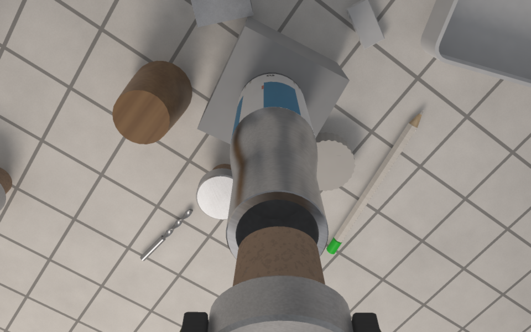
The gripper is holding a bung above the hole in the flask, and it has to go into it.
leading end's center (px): (278, 253)
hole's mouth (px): (277, 236)
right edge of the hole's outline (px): (318, 234)
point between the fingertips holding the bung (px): (279, 325)
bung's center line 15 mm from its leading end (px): (279, 295)
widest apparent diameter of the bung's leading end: 80 px
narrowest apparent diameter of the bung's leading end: 51 px
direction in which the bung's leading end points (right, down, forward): [0.00, -0.64, 0.77]
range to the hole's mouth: 14.9 cm
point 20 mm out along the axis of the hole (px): (278, 274)
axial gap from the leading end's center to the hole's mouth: 9.8 mm
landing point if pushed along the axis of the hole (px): (277, 236)
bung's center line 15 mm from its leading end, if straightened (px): (279, 285)
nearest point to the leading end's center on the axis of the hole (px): (278, 253)

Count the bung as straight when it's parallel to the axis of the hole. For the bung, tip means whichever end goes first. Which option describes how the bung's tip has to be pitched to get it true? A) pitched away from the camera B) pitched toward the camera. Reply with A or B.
A
